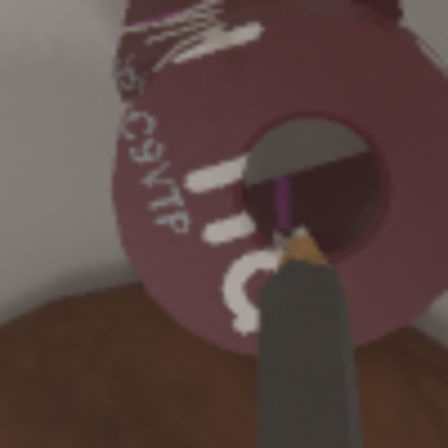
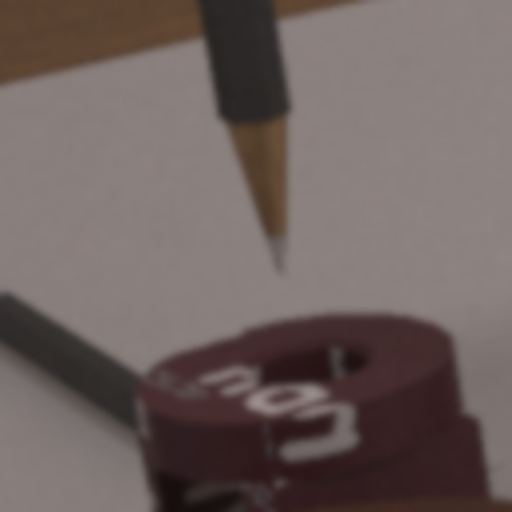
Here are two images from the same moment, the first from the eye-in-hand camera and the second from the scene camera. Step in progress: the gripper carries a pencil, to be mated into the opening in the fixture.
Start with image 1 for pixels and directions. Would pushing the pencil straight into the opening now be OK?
Yes. It's lined up and straight, so slide it straight in.
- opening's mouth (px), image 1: (311, 190)
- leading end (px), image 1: (301, 231)
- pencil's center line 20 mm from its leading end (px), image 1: (304, 309)
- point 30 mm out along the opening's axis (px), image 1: (318, 302)
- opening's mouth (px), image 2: (307, 362)
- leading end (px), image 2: (282, 274)
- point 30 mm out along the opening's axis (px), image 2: (262, 97)
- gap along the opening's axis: 10.5 mm
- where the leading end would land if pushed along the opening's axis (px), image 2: (298, 365)
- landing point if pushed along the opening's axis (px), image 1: (299, 194)
